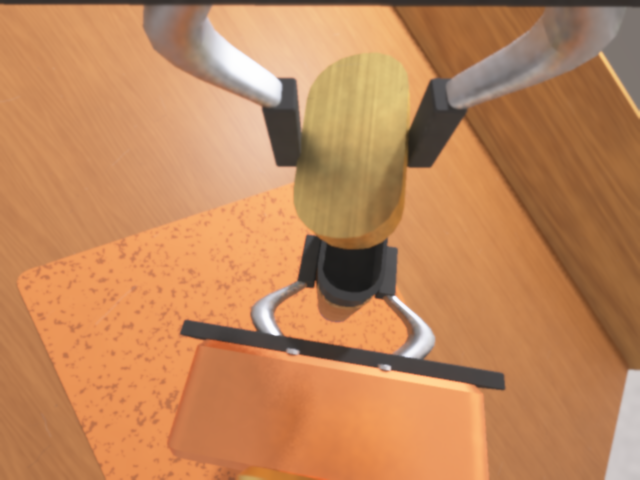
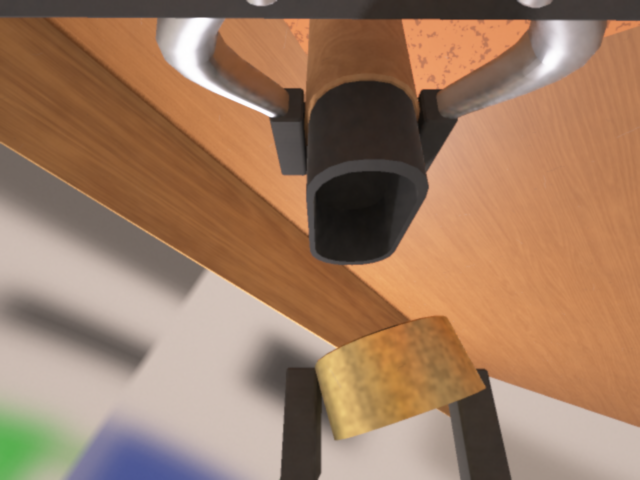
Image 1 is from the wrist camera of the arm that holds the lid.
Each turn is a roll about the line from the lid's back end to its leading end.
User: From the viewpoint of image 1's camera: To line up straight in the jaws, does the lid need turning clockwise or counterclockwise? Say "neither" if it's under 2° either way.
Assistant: Counterclockwise
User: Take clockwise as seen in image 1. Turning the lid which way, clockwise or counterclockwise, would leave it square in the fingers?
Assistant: Counterclockwise
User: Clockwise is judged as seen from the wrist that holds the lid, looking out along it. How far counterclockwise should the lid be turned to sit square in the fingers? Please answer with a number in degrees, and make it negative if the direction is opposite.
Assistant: 7
